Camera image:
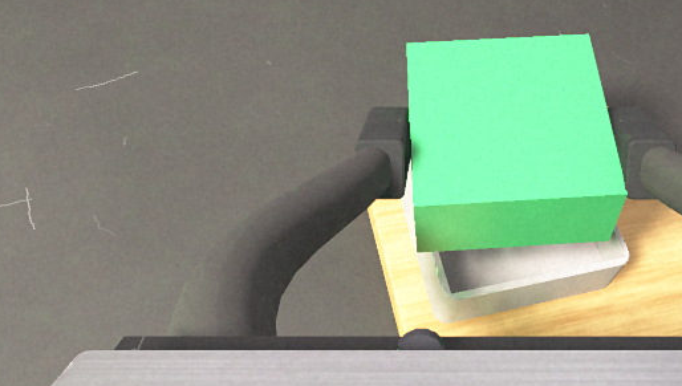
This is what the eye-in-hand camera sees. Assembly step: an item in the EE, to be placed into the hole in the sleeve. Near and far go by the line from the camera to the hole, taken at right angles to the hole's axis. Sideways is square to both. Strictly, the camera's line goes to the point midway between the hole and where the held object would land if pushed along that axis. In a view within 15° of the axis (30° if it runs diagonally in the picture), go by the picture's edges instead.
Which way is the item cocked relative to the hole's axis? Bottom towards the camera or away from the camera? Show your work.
If it were straight, the item would be seen about 37° from end-on
It's seen about 32° from end-on
Its top leans 37 - 32 = 5° towards the camera, so its bottom points away from the camera
Final answer: away

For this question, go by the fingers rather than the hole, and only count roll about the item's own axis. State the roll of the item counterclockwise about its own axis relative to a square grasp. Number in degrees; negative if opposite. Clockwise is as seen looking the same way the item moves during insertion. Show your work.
Across its bottom, its midline runs from [413, 169] to [591, 159]
Square in the fingers, that would run from [413, 164] to [592, 164]
So it's rolled about 4° counterclockwise
Final answer: 4

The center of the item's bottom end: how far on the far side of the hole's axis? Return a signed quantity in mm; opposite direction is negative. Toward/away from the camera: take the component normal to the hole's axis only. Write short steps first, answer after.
Bottom at [502, 164], hole at [510, 193]
Gap along the axis ≈ 18.6 mm
Pushed straight in, it lands at [488, 201]
Its miss has a component of 16.8 px towards the camera
Scale that way ≈ 2.94 px/mm
Offset = 16.8 / 2.94 = 5.7 mm
Final answer: -5.7

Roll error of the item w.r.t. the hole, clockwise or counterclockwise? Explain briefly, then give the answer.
Across its bottom, its midline runs from [413, 169] to [591, 159]
Matched to the hole, that would run from [416, 186] to [585, 143]
So it's rolled about 13° clockwise
Final answer: clockwise

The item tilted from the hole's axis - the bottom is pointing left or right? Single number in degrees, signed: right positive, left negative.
8

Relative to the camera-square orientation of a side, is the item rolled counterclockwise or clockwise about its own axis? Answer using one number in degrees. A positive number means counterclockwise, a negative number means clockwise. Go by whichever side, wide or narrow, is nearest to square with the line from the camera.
12

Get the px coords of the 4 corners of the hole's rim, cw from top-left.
[402, 133], [558, 112], [626, 256], [451, 293]

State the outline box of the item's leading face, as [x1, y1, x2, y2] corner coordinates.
[410, 89, 609, 252]

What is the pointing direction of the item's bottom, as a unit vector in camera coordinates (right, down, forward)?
[0.00, 0.60, 0.80]

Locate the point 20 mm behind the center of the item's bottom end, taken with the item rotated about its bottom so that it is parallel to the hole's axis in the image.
[521, 118]

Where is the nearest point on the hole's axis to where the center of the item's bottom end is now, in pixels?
[526, 156]

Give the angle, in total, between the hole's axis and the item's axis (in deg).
10°
